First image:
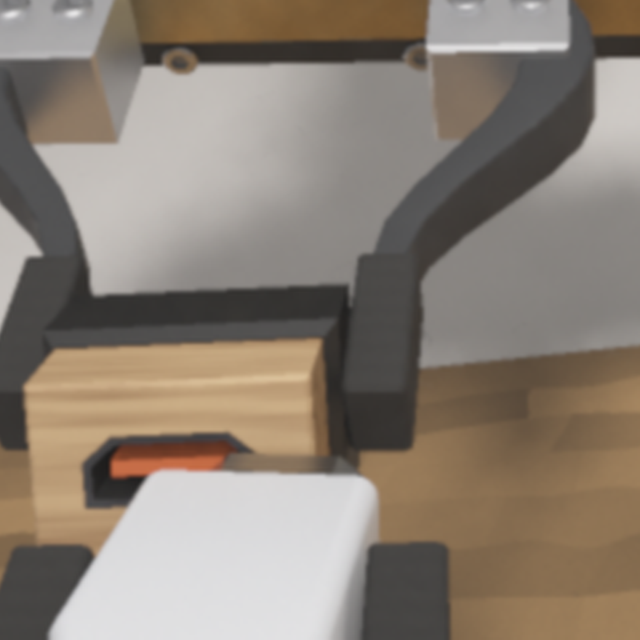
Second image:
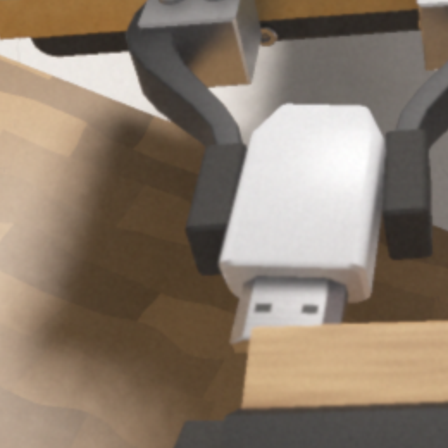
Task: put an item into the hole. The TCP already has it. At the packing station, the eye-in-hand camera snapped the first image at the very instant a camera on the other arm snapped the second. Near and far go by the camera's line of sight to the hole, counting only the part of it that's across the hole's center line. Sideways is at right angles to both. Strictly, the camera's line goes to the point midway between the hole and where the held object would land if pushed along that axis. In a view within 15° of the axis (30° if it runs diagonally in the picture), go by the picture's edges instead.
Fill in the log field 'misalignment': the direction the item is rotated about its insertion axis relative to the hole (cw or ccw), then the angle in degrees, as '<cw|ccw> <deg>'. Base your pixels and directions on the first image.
cw 2

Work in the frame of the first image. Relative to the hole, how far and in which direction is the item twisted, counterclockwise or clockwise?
It's twisted 2° clockwise.

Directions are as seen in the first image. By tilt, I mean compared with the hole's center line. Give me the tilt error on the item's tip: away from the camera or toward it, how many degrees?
Toward the camera, 5°

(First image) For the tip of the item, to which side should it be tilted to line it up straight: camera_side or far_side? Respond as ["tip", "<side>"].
["tip", "far_side"]

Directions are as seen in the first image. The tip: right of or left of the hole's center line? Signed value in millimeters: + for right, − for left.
9.6

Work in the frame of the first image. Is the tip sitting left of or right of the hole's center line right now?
right
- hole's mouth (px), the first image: [171, 469]
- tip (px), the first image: [285, 477]
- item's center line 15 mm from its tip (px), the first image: [245, 566]
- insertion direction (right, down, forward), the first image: [0.03, -0.09, 1.00]
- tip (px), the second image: [283, 347]
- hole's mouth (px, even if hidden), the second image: [362, 348]
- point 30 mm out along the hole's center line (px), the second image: [371, 151]
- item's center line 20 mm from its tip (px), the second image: [308, 214]
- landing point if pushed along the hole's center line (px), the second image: [282, 353]
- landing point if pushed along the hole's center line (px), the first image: [287, 473]

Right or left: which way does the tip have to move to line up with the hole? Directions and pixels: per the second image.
right
